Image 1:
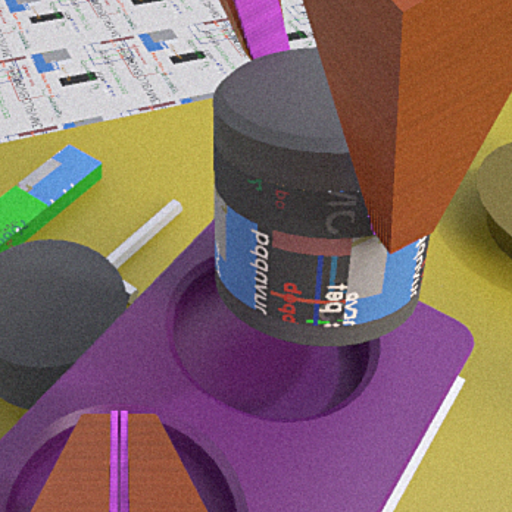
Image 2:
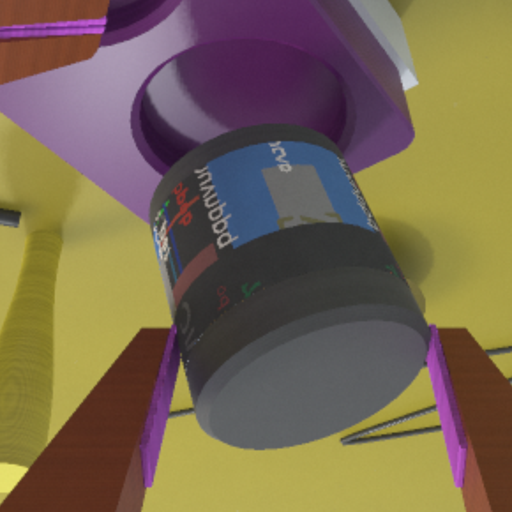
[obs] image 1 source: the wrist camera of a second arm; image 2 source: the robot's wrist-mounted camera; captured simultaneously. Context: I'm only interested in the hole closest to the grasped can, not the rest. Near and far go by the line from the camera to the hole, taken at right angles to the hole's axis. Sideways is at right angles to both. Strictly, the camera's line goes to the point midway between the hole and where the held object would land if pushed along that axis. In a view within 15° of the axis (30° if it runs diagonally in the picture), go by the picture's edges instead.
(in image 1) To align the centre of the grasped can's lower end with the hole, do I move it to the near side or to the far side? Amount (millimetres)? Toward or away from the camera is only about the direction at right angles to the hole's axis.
Near side, 6.3 mm
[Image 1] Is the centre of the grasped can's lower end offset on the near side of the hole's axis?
No
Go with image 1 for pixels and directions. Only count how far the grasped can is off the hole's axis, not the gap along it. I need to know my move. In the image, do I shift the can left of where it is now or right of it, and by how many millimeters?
Left of it, 7.3 mm
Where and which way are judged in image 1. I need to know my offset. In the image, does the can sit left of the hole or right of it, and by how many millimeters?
Right of it, 7.3 mm
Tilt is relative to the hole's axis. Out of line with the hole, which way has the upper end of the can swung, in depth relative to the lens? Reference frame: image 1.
Away from the lens
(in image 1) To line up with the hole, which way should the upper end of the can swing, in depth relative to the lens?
Toward the lens
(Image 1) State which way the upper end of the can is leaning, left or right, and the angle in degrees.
Left, 9 degrees
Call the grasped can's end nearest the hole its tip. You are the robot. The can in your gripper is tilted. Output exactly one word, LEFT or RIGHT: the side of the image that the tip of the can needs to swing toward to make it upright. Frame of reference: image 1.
LEFT
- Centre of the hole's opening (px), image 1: (271, 326)
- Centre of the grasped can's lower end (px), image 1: (314, 284)
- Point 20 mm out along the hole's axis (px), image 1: (284, 276)
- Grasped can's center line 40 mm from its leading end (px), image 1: (325, 138)
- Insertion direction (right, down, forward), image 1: [-0.01, 0.69, 0.73]
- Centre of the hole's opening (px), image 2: (244, 126)
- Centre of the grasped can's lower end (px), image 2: (248, 193)
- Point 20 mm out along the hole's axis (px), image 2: (247, 189)
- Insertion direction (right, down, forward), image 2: [-0.08, -0.71, 0.70]
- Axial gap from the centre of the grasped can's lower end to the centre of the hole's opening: 13.0 mm
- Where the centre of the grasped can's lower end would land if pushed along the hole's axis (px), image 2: (247, 153)
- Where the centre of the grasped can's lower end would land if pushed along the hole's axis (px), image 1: (305, 316)
